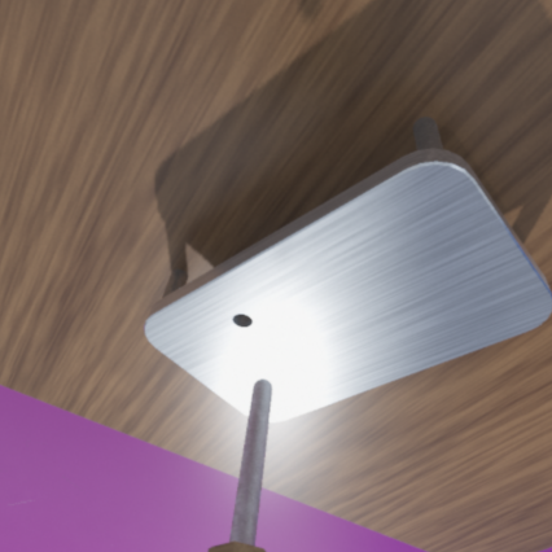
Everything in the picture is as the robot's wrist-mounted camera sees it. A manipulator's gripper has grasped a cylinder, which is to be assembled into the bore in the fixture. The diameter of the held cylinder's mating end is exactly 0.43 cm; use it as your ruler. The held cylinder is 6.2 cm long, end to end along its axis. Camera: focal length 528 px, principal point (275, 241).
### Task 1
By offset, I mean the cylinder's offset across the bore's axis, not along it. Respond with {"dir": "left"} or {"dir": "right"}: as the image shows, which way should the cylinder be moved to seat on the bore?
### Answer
{"dir": "left"}
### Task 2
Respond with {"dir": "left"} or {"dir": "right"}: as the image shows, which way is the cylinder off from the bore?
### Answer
{"dir": "right"}
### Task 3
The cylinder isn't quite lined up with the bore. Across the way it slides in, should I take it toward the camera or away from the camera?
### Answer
away
